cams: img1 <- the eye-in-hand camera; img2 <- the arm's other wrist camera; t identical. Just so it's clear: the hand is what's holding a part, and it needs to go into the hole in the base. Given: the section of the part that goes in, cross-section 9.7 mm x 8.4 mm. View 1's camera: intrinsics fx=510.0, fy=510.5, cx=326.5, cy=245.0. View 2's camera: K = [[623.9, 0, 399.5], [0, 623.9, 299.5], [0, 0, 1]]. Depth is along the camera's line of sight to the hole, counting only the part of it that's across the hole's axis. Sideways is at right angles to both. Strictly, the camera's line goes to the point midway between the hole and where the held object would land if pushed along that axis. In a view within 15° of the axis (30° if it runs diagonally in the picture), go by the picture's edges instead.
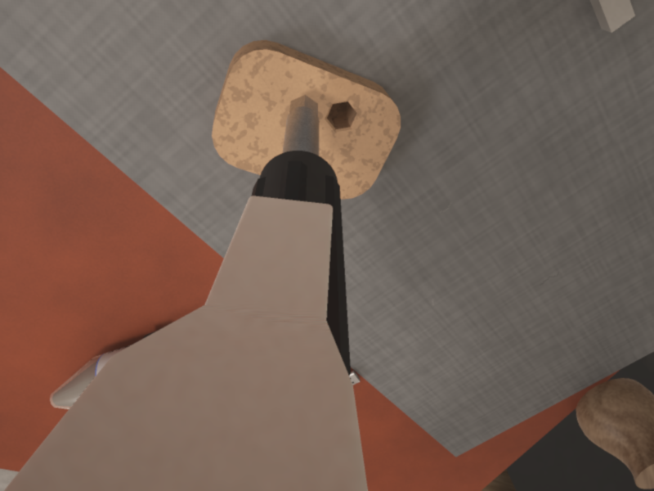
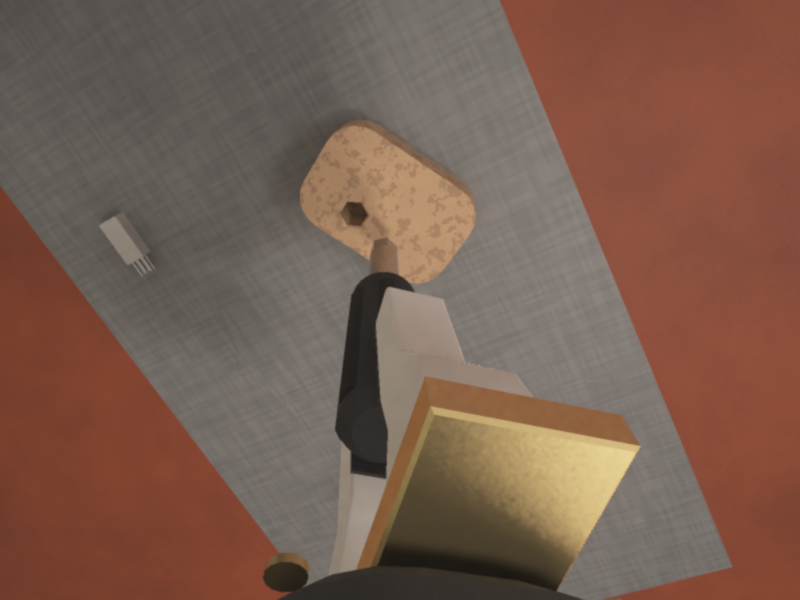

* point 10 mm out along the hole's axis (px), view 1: (346, 127)
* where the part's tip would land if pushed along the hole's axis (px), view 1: (300, 98)
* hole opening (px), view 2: (353, 214)
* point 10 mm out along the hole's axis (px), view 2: (348, 223)
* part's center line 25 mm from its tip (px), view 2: (383, 274)
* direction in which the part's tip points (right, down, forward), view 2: [-0.03, -0.40, 0.92]

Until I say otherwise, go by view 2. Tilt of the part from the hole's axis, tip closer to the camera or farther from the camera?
farther

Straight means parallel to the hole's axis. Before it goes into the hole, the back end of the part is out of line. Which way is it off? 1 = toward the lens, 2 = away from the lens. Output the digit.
1
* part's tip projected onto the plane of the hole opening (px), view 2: (387, 239)
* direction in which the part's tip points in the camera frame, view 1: [-0.01, -0.60, 0.80]
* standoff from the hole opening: 10.6 mm
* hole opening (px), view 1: (342, 116)

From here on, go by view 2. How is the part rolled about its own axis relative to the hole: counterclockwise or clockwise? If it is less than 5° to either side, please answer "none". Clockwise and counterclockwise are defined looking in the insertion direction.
counterclockwise

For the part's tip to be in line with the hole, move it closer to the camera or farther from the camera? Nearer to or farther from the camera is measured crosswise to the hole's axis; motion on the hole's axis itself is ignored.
closer
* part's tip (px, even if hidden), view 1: (303, 109)
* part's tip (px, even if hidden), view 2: (383, 249)
